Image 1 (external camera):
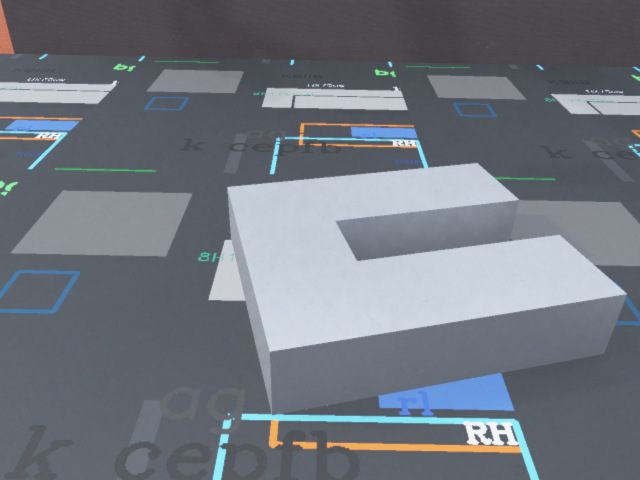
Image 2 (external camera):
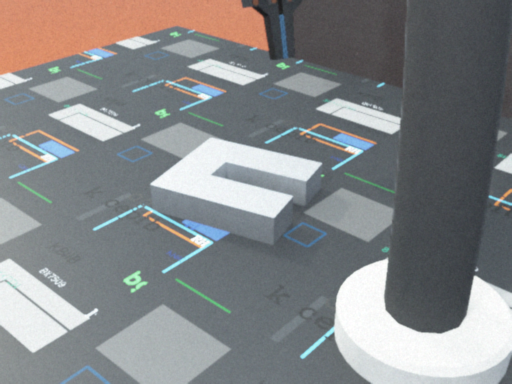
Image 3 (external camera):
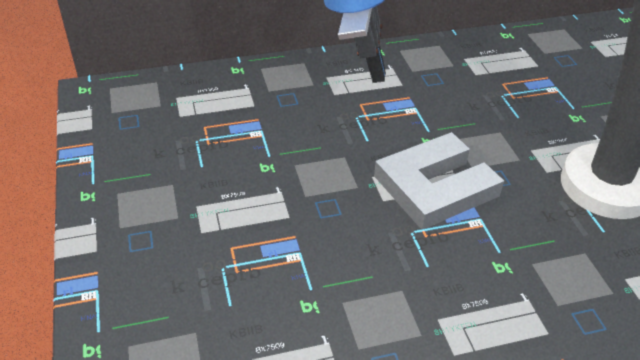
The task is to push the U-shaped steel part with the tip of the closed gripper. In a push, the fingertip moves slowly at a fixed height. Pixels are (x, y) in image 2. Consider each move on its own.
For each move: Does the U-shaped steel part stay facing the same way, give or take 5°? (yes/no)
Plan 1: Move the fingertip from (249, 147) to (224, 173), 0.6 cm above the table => no
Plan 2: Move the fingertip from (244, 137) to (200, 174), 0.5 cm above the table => no
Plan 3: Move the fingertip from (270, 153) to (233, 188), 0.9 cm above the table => yes
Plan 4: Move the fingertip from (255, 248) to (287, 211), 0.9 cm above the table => no
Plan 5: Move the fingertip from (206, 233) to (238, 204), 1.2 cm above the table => no
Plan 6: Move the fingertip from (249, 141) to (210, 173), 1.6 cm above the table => no
